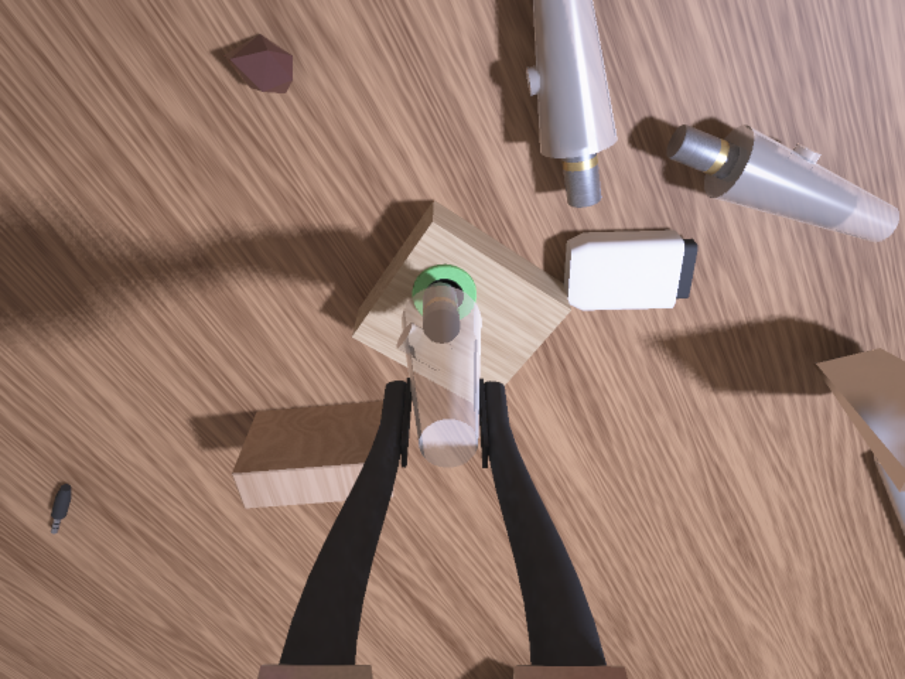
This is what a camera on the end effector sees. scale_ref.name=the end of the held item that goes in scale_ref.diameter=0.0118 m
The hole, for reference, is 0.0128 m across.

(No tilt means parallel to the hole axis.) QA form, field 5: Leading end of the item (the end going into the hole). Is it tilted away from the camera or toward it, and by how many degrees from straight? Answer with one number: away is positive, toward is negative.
5°
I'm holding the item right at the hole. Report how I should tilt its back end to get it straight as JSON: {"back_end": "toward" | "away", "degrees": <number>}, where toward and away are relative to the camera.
{"back_end": "away", "degrees": 5}
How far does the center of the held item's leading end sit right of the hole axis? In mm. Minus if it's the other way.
-1.5
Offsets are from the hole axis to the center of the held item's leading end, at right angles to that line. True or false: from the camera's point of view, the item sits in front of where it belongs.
True
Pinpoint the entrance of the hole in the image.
x=444, y=296
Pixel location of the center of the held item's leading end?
x=439, y=297
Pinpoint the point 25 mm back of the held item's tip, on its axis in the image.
x=441, y=329
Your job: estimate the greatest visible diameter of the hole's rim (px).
35 px
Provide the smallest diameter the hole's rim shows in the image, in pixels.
31 px
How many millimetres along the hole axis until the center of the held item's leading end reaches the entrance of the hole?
9.1 mm
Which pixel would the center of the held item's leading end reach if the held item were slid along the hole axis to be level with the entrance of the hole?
x=440, y=285
